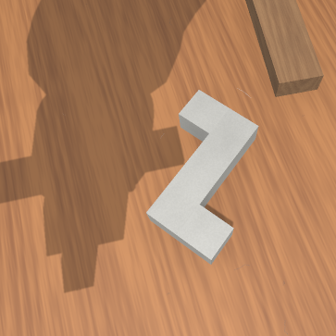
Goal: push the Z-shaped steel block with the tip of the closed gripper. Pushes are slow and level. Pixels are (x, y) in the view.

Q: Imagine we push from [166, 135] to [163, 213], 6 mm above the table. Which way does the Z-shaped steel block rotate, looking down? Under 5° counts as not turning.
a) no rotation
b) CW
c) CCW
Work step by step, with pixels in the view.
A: In the view, it goes mostly down.
The center of mass is at [204, 173].
The push's line passes left of the center of mass.
Pushing down, left of the center of mass, turns it counterclockwise.
Answer: c
